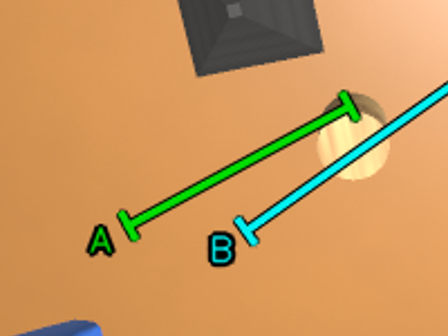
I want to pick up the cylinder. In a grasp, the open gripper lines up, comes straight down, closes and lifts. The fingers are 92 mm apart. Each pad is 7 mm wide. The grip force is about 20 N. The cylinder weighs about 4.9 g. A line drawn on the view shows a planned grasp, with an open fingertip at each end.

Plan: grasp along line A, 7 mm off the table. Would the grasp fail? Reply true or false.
true
